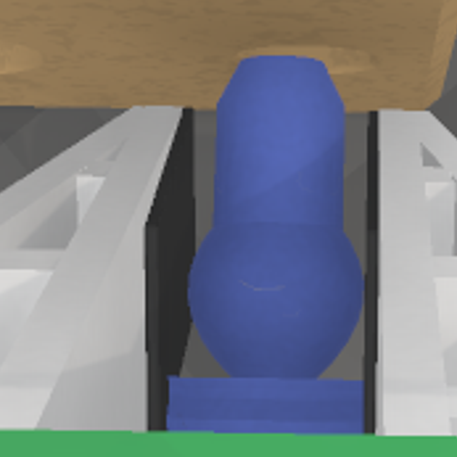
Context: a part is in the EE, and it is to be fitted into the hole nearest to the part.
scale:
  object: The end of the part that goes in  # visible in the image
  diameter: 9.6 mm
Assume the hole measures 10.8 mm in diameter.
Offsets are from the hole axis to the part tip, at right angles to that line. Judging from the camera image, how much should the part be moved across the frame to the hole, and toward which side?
2 mm toward the right
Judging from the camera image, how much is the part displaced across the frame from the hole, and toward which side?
2 mm toward the left
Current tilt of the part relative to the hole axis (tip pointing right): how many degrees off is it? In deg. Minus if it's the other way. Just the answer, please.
0
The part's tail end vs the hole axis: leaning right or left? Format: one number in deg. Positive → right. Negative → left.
0
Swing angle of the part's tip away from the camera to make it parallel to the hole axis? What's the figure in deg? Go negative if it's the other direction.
0
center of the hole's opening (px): (307, 60)
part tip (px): (282, 63)
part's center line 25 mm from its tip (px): (273, 401)
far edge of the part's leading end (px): (282, 70)
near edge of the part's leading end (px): (282, 55)
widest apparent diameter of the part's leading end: 84 px
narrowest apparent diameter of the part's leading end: 15 px
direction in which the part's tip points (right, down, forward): [0.02, -0.98, 0.21]
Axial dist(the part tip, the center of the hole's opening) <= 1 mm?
yes
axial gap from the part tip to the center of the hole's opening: 1 mm
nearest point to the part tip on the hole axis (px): (306, 67)
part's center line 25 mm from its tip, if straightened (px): (273, 401)
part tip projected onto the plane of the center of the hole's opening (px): (282, 55)
